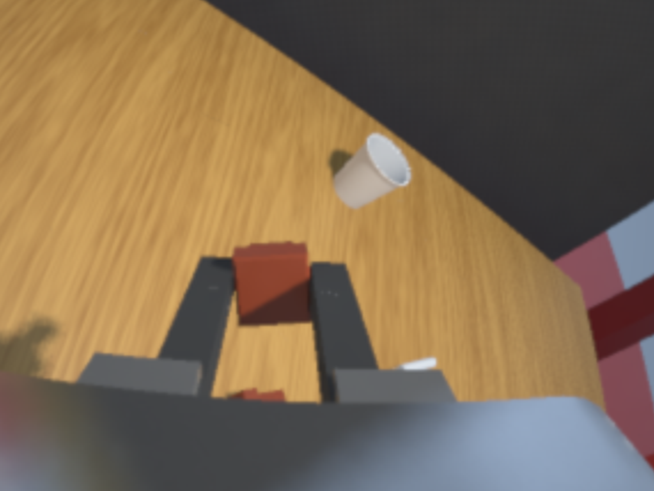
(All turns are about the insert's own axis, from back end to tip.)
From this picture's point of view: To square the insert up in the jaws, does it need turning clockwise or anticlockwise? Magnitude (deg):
clockwise, 6.4°
